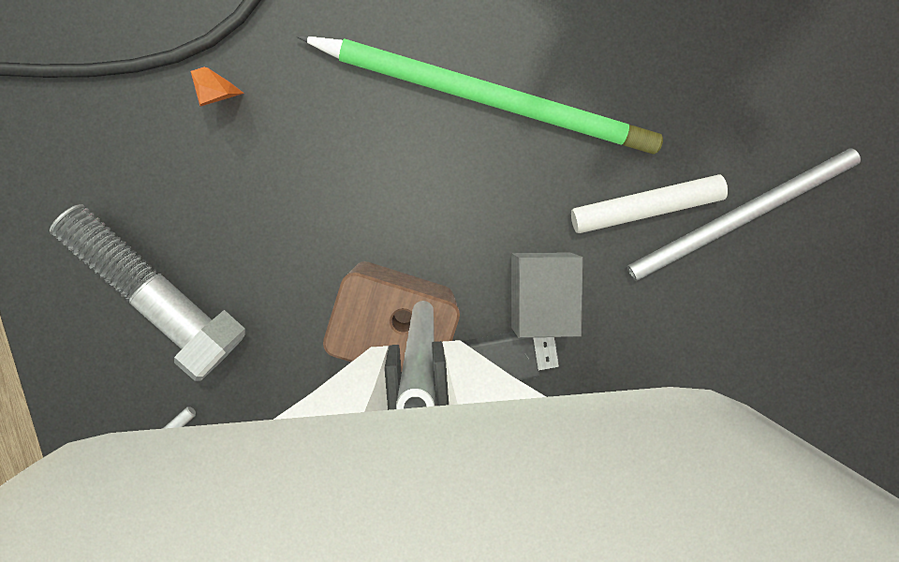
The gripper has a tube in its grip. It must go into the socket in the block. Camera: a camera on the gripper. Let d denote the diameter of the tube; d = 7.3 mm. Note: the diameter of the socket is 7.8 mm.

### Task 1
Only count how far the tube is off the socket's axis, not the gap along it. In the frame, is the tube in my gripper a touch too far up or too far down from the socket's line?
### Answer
up

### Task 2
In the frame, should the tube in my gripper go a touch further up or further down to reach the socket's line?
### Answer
down

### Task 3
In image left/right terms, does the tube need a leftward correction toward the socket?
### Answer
Yes

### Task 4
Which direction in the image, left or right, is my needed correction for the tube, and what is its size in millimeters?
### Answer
Left, 7.0 mm

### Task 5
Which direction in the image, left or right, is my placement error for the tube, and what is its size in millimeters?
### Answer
Right, 7.0 mm
